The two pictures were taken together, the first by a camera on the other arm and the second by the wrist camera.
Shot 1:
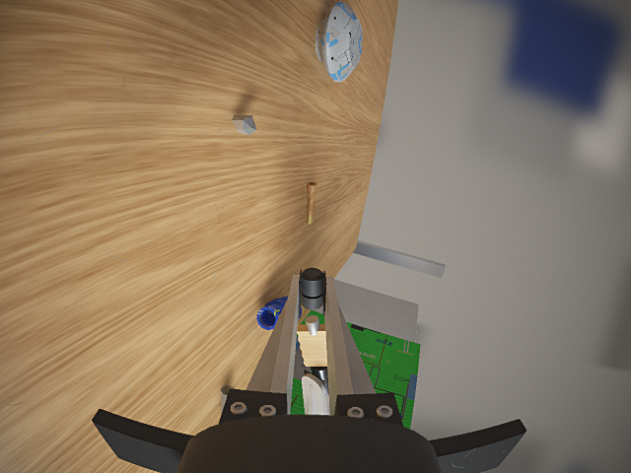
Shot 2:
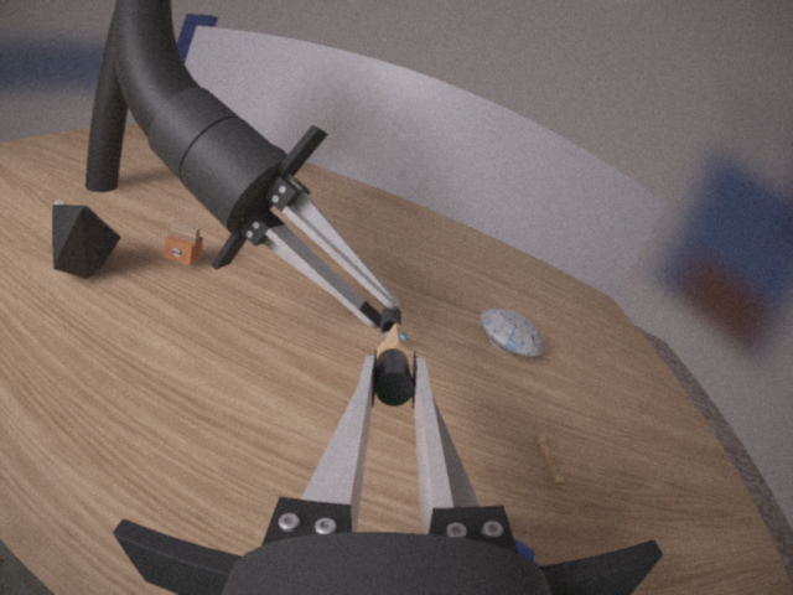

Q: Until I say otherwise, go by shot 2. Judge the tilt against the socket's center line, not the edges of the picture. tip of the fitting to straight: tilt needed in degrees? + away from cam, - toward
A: -10°
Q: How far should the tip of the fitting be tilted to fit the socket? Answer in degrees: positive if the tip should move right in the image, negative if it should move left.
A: +2°
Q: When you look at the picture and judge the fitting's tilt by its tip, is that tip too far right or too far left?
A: The tip is too far left.
